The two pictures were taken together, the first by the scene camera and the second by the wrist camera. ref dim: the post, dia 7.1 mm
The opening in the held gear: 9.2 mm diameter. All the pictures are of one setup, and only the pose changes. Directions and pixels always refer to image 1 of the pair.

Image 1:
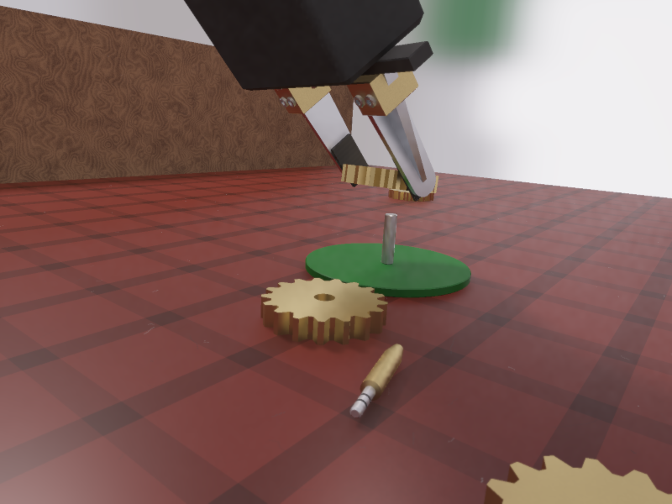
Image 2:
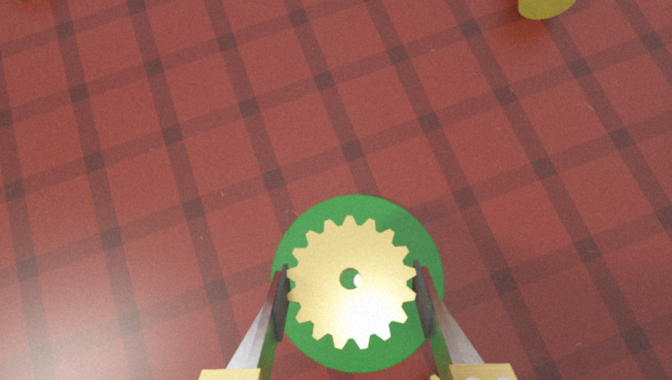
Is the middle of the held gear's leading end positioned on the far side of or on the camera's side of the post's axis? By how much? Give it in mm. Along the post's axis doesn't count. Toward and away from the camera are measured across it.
Far side, 3.4 mm
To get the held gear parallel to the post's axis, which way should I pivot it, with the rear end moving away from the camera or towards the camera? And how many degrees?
Towards, 5°
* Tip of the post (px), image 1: (391,214)

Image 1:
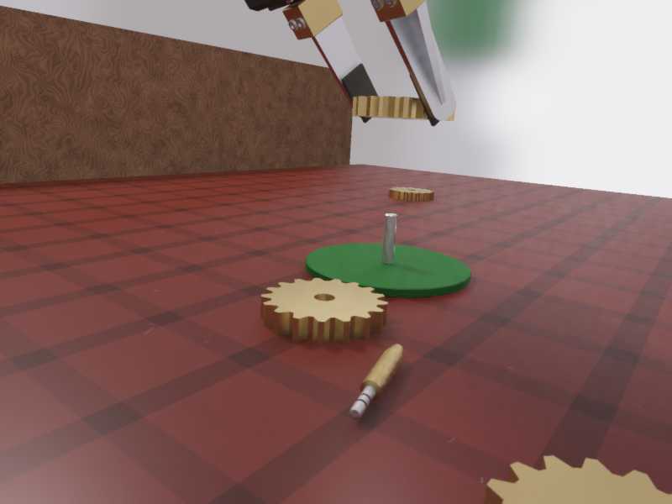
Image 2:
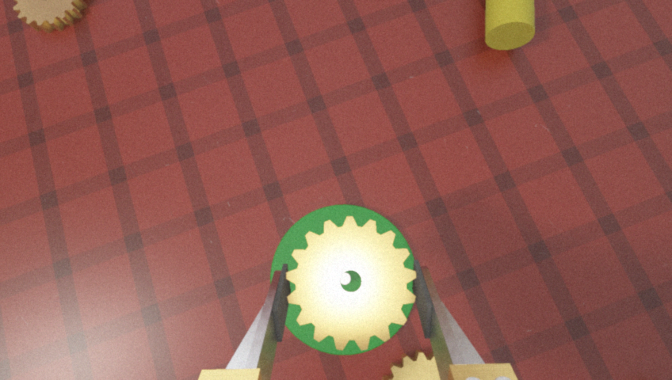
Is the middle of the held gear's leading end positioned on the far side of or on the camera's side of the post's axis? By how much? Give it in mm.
Camera's side, 3.1 mm
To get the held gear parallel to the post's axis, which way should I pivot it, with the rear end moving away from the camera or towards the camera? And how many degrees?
0°
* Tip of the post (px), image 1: (391,214)

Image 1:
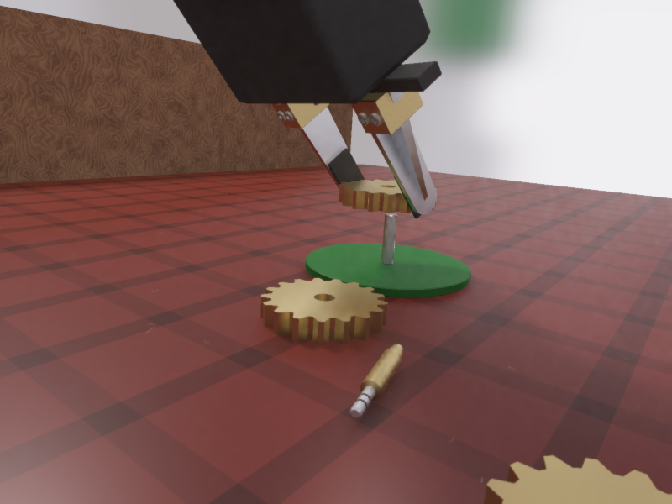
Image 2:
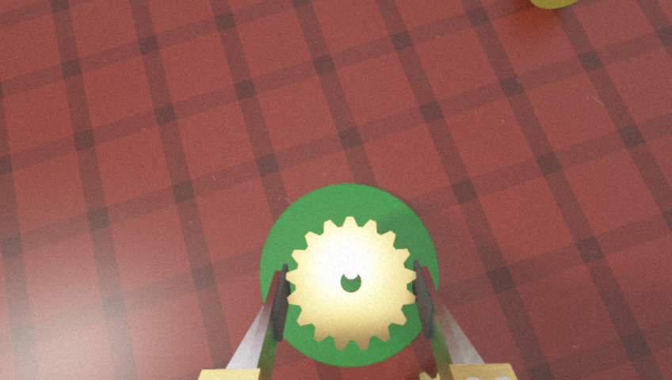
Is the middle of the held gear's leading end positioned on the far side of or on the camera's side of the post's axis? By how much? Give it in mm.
Camera's side, 2.4 mm
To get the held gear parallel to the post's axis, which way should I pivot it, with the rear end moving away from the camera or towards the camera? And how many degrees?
Away, 2°
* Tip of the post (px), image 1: (391,214)

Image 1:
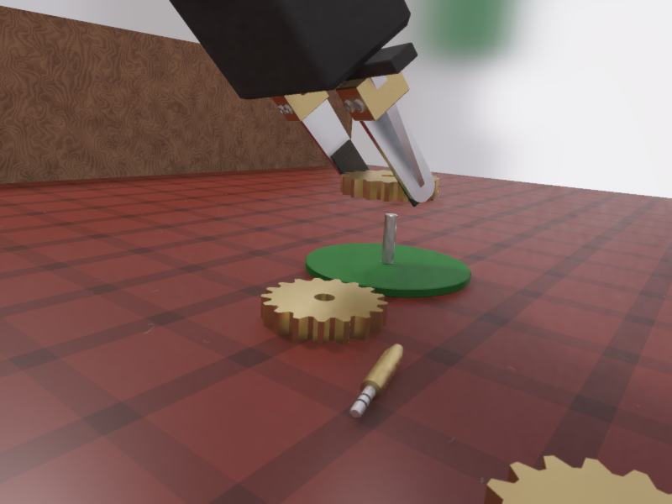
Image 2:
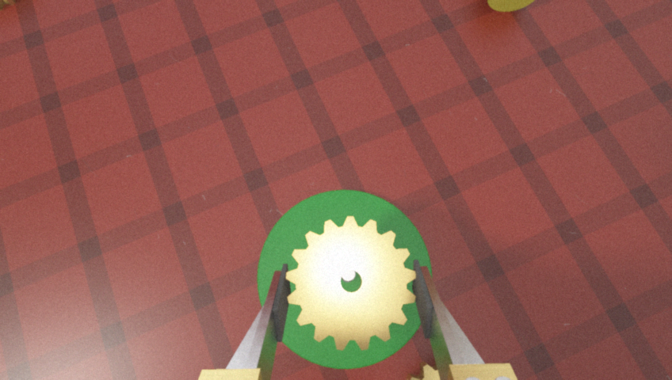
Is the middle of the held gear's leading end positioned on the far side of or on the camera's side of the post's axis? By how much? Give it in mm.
Camera's side, 2.7 mm
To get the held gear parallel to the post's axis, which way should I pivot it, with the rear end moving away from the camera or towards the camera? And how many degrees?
Away, 2°
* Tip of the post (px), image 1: (391,214)
